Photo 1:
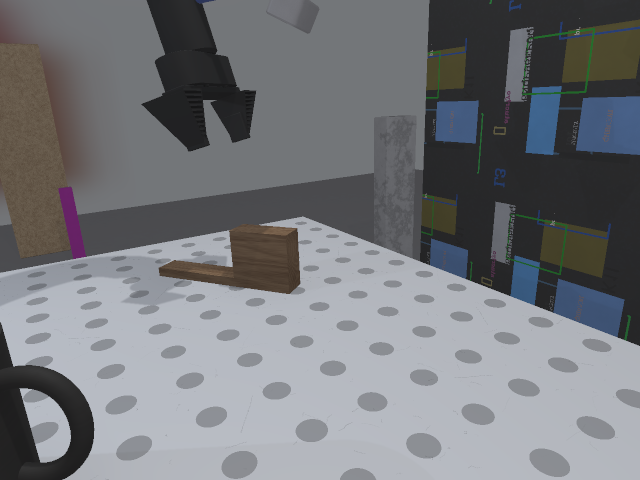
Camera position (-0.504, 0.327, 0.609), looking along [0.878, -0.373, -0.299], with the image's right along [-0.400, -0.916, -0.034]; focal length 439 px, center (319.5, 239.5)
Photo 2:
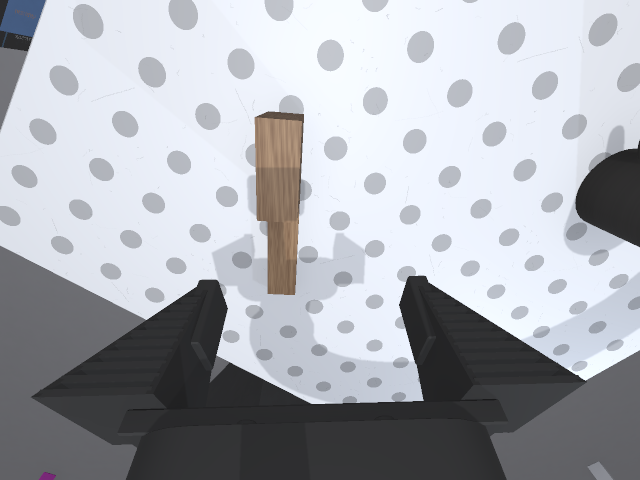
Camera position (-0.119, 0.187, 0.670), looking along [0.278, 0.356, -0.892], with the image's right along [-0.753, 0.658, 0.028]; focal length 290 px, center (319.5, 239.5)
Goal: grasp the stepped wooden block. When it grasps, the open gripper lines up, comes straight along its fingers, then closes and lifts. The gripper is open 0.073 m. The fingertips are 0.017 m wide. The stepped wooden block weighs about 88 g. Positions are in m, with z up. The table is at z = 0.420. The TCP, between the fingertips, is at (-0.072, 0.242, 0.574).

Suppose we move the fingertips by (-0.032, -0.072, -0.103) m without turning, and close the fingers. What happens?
It slips out as the fingers close.
